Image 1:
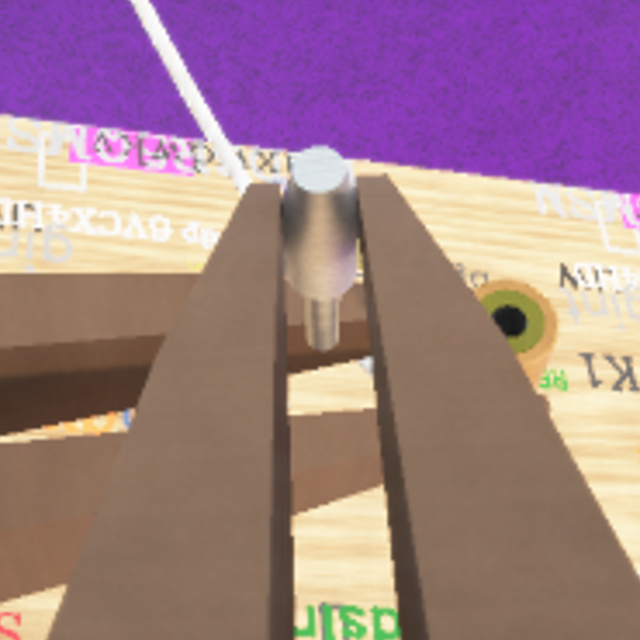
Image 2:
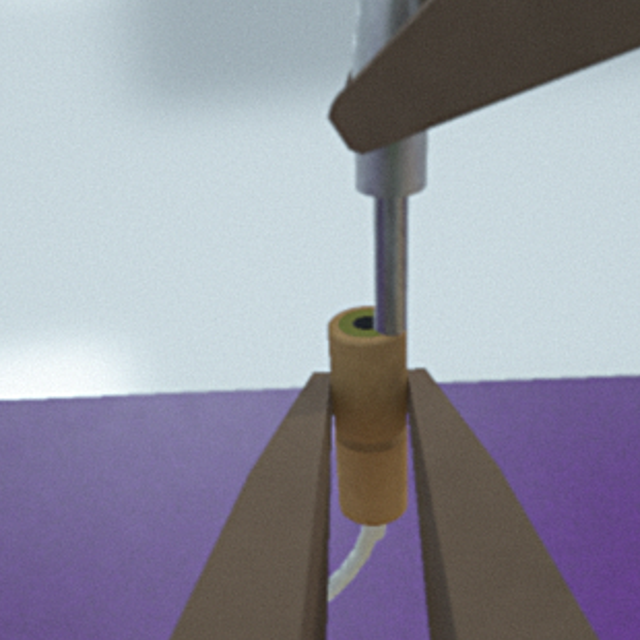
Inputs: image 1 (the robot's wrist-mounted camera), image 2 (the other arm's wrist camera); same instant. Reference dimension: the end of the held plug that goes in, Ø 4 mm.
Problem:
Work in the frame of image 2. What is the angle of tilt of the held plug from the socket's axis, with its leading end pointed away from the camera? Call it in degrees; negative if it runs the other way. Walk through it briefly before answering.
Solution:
If it were straight, the held plug would be seen about 61° from end-on
It's seen about 60° from end-on
Its rear end leans 61 - 60 = 1° closer to the camera, so its leading end points farther from the camera
So: 1
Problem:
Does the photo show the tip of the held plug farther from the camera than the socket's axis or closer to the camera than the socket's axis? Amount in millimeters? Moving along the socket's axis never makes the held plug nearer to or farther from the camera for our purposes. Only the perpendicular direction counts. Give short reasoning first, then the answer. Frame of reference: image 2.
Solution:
Image 2: leading end at (391, 331), socket at (367, 323)
Image 1: leading end at (322, 337), socket at (508, 321)
Let g be the gap along the axis, d the offset away from image 2's camera, and s the offset to the right in image 2
s ≈ 3.3 mm
In image 2 it looks -1.1 mm out along the axis: 0.88 g + 0.48 d - 0.01 s = -1.1
In image 1 it looks -20.0 mm across the axis (right is positive): 0.86 d + 0.5 s = -20.0
Solving: g = 12.5 mm, d = -25.2 mm
So: 25.2 mm closer
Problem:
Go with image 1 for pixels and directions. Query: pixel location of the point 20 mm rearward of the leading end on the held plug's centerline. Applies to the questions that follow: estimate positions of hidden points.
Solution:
(320, 259)
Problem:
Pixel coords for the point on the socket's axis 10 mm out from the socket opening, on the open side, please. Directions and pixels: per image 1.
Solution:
(519, 286)
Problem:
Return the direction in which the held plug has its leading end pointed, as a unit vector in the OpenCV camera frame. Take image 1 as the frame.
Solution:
[0.09, 0.47, 0.88]
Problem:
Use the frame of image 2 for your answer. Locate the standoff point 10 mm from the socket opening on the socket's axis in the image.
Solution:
(365, 264)
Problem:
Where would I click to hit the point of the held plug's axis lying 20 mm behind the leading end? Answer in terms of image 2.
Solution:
(390, 166)
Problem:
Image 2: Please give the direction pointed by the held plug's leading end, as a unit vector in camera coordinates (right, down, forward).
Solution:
[0.07, 0.79, 0.61]
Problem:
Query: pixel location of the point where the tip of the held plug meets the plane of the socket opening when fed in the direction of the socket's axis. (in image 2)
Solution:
(392, 414)
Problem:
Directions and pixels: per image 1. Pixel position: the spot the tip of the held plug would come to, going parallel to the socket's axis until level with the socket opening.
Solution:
(322, 378)
